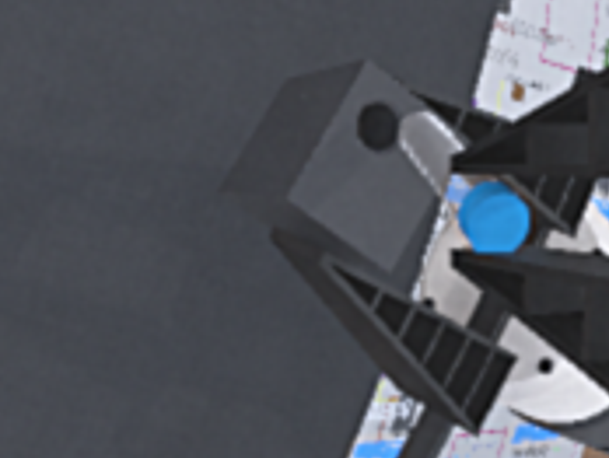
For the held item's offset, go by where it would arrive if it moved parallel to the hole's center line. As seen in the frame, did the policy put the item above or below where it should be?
Below
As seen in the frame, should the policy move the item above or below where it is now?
Above
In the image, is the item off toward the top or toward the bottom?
Bottom
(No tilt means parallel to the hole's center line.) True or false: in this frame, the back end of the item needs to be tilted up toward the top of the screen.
True
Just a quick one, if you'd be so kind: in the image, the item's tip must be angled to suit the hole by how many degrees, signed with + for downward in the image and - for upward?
+19°
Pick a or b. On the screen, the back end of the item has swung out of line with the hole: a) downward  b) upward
a
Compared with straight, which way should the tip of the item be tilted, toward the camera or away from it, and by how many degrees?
Toward the camera, 12°
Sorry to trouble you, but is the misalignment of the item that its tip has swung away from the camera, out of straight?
Yes
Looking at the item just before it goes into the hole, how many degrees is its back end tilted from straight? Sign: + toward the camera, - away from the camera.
+12°
